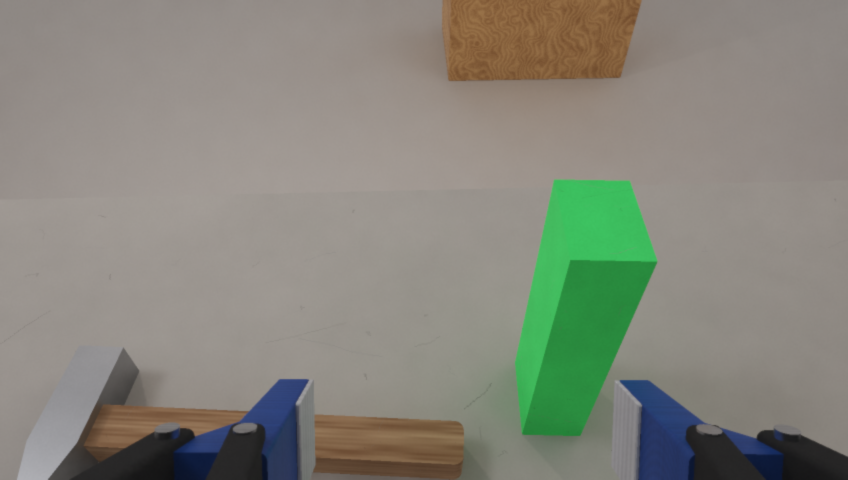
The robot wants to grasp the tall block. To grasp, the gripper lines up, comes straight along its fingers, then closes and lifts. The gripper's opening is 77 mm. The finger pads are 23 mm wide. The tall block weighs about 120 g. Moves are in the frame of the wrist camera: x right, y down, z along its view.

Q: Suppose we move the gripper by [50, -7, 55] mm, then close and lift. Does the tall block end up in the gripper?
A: No.
